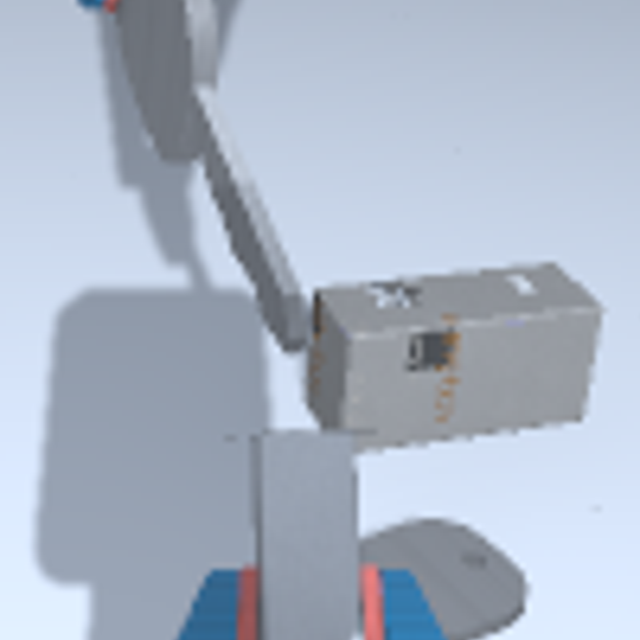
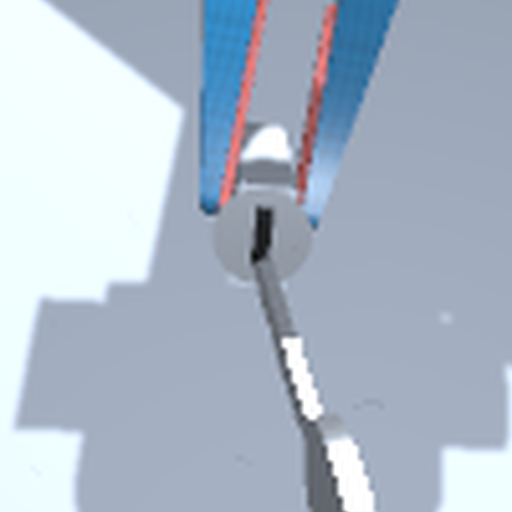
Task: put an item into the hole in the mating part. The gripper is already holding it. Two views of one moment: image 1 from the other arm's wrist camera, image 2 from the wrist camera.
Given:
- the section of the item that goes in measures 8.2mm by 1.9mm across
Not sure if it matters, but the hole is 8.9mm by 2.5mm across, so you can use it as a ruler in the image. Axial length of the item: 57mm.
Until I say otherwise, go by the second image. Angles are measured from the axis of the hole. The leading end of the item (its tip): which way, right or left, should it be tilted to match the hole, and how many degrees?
Right, 11°
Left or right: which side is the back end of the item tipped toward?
Right
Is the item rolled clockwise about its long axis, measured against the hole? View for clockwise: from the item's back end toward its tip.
no
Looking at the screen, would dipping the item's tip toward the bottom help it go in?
Yes
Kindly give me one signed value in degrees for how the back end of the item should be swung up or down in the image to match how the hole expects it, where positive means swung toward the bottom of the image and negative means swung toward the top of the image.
-32°
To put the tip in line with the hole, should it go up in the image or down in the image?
up
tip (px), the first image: [296, 346]
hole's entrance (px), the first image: [300, 433]
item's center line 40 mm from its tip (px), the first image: [173, 52]
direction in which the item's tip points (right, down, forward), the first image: [0.33, 0.75, -0.57]
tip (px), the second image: [261, 265]
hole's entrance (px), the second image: [262, 236]
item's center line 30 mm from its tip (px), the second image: [316, 444]
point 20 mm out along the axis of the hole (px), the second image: [265, 274]
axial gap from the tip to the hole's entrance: 8.1 mm
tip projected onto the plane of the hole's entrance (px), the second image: [260, 251]
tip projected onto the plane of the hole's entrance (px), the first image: [300, 433]
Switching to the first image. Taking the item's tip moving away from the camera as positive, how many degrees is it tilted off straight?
-31°
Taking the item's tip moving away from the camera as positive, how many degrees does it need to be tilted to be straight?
31°
